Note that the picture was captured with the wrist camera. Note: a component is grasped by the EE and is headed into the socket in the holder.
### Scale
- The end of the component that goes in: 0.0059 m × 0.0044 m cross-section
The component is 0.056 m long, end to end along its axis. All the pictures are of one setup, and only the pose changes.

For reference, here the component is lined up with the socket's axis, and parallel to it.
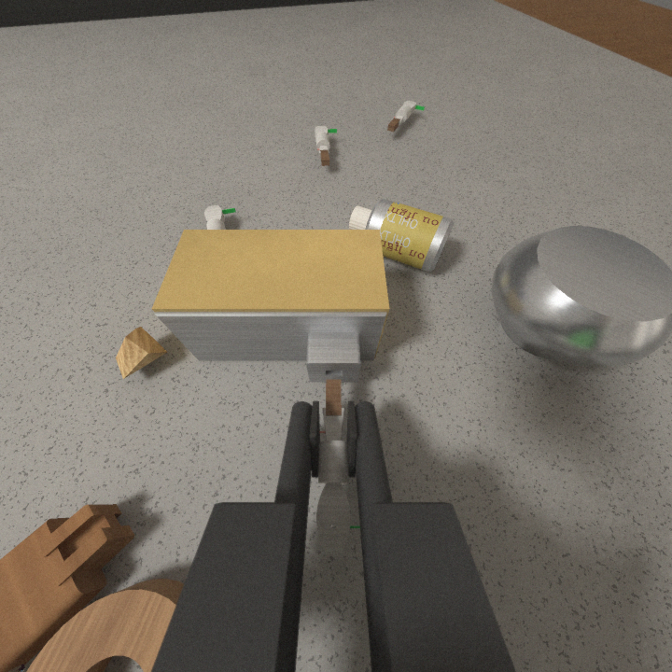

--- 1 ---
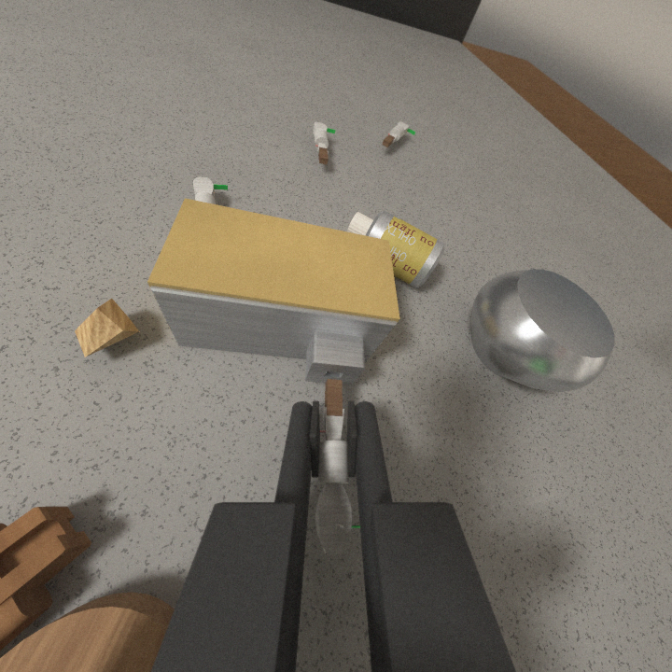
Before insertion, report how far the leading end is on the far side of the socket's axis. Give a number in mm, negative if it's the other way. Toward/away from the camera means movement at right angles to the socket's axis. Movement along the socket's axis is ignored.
0
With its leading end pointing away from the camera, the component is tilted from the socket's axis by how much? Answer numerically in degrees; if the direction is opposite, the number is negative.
0
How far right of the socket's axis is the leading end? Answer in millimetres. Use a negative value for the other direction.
0
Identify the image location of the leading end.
(333, 381)
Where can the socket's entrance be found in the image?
(333, 374)
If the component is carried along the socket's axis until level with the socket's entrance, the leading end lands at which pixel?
(333, 374)

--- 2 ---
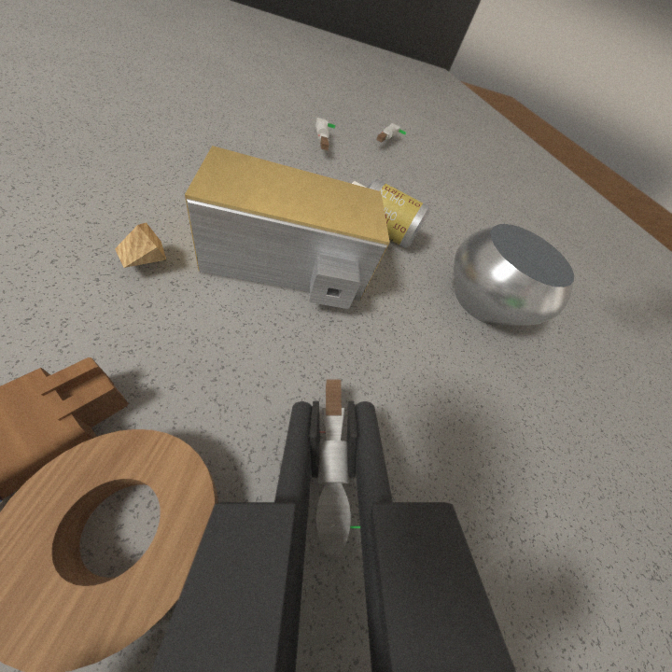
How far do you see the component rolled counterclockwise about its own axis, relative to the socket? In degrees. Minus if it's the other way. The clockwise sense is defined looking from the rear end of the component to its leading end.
15
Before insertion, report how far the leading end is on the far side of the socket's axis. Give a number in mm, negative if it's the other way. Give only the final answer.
5
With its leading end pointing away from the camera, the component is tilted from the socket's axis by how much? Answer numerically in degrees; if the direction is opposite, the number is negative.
-4
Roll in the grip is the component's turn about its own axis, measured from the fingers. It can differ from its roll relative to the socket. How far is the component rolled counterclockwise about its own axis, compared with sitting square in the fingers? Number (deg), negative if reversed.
0
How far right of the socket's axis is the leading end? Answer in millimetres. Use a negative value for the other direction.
0
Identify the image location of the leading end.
(333, 381)
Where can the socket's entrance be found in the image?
(333, 292)
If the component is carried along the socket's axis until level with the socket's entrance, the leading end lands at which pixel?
(333, 299)

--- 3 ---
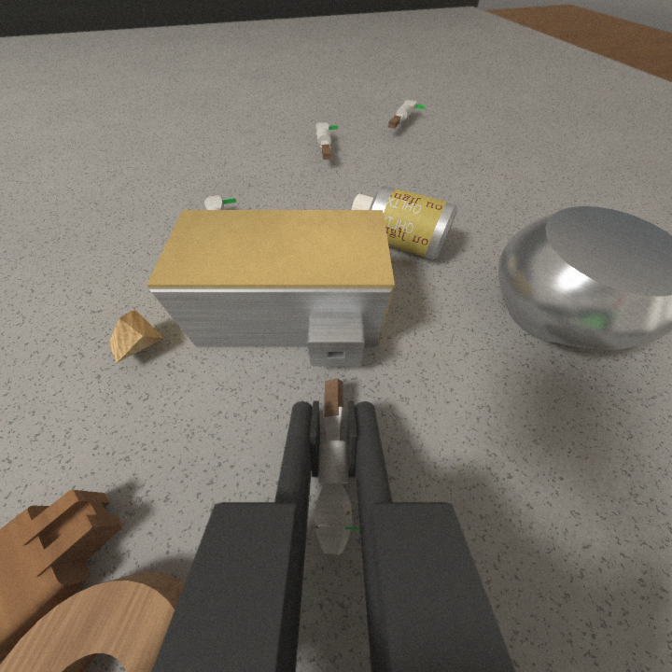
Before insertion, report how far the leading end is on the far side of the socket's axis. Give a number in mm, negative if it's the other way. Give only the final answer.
8
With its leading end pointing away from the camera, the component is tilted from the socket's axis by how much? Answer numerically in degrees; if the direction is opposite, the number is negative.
-3
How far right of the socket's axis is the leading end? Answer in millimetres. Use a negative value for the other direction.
-1
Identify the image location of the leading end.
(333, 381)
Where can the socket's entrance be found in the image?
(335, 355)
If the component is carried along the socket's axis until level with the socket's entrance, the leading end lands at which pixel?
(333, 364)

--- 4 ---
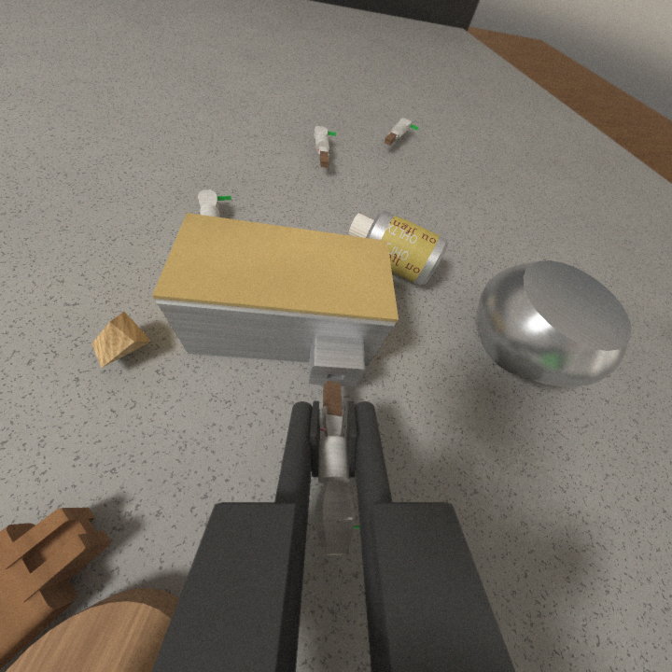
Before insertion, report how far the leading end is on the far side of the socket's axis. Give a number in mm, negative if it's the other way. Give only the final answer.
1
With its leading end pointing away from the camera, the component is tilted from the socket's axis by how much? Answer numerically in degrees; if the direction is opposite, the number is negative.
10
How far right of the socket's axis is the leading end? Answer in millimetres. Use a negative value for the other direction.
-1
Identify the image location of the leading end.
(331, 384)
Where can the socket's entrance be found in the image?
(335, 377)
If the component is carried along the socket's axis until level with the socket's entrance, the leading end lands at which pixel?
(331, 378)
